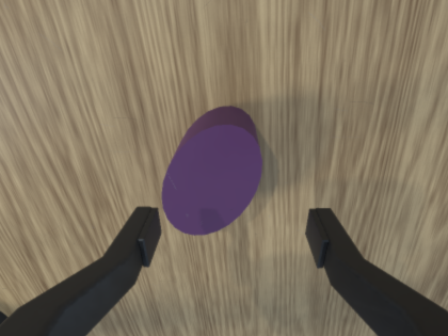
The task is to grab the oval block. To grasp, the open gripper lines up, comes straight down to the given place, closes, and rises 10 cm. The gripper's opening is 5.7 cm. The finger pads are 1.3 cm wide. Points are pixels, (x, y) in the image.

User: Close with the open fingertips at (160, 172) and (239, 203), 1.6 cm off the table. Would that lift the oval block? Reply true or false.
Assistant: true
